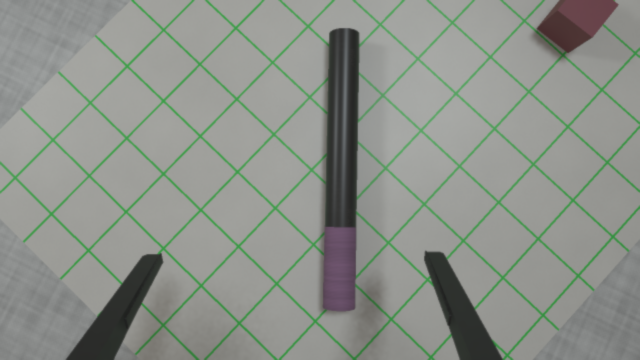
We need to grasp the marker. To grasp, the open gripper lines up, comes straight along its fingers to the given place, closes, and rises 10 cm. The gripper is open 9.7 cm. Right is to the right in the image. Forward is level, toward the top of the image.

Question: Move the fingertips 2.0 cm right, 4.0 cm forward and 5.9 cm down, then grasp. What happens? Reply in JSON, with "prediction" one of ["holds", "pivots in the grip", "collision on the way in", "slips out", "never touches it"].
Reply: {"prediction": "holds"}
